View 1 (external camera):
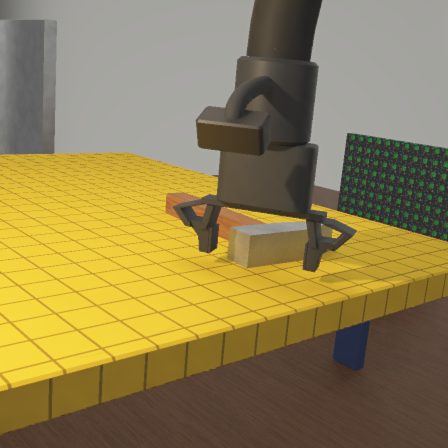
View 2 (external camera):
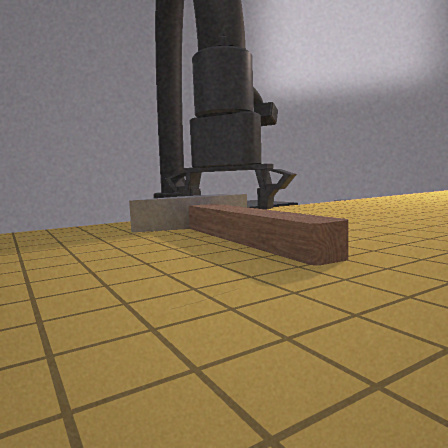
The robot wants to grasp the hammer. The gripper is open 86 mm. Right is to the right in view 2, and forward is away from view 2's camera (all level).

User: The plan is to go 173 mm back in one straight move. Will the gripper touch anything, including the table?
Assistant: Yes.
